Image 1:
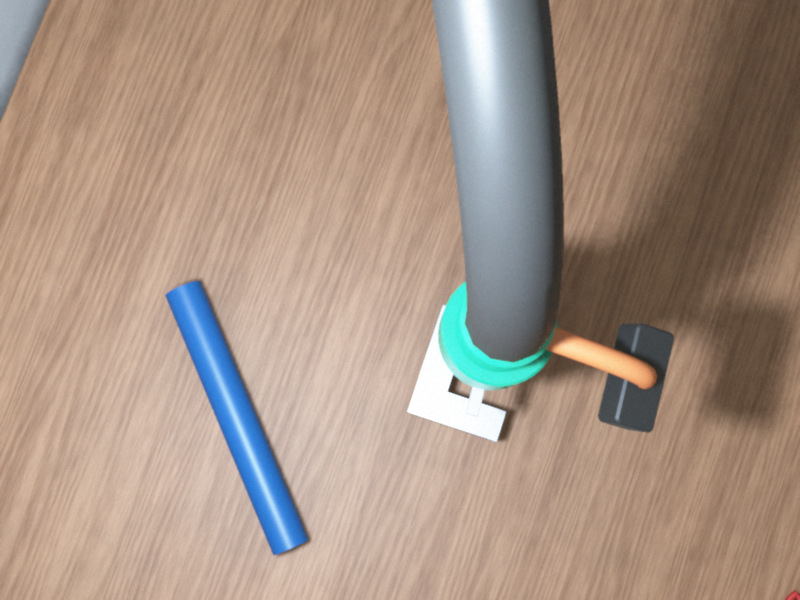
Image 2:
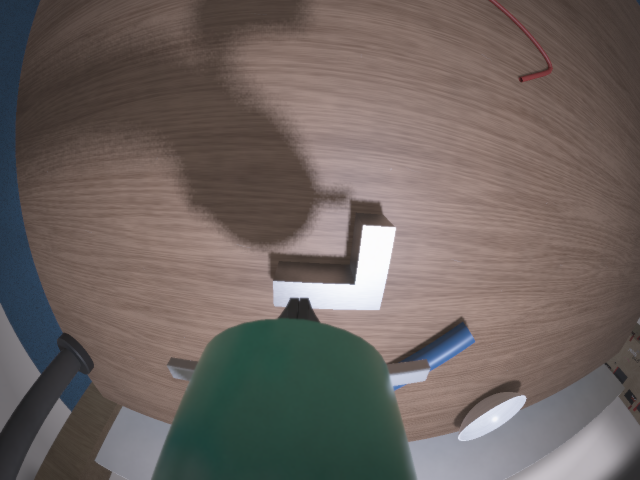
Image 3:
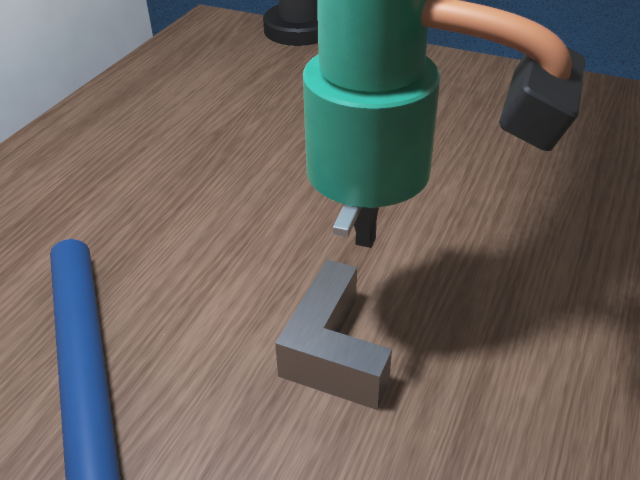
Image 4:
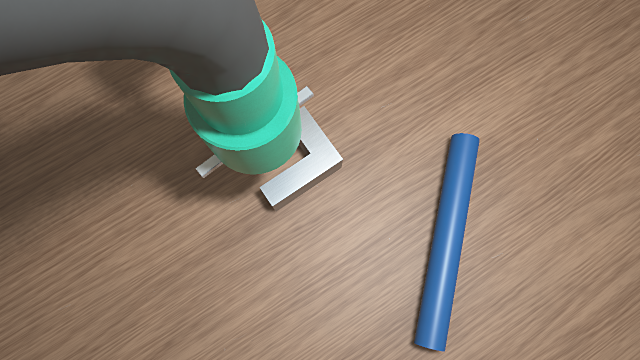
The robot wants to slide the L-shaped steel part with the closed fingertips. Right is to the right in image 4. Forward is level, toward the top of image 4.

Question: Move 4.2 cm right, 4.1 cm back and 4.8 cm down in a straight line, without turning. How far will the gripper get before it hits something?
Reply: All the way
